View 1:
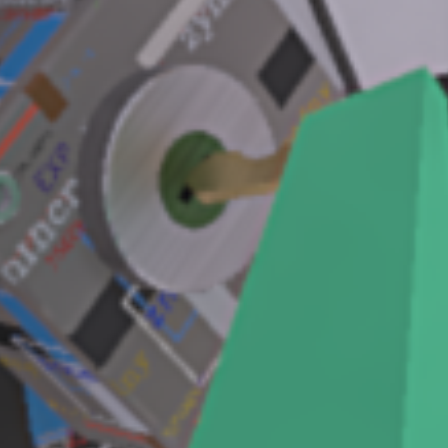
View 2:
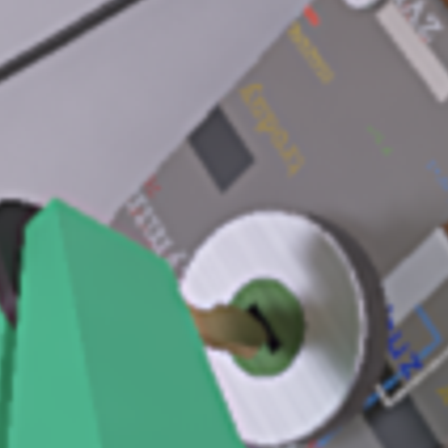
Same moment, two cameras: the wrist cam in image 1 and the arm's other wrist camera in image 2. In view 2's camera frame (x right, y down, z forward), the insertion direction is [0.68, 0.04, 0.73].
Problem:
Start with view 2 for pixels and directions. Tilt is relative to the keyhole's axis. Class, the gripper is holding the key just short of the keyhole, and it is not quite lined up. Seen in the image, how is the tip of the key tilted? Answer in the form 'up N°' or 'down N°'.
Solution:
down 11°
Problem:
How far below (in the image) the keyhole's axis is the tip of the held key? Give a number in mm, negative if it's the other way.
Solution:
1.1
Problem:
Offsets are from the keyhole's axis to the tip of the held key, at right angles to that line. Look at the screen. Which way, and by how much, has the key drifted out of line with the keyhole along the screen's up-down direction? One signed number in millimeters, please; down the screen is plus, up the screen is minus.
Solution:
+1.1 mm
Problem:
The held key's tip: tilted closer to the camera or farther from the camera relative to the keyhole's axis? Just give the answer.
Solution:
Closer
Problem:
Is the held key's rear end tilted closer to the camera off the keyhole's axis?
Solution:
No
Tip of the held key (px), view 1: (192, 180)
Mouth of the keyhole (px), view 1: (196, 180)
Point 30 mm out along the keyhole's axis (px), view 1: (362, 193)
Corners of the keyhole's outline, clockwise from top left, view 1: (207, 153), (215, 164), (185, 206), (177, 196)
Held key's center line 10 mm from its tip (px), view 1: (251, 171)
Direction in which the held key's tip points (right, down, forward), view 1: [-0.84, 0.14, 0.52]
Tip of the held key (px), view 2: (260, 336)
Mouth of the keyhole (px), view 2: (263, 328)
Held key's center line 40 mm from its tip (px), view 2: (21, 270)
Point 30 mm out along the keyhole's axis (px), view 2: (112, 326)
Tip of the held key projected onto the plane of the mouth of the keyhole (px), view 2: (262, 336)
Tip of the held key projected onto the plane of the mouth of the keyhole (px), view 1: (190, 180)
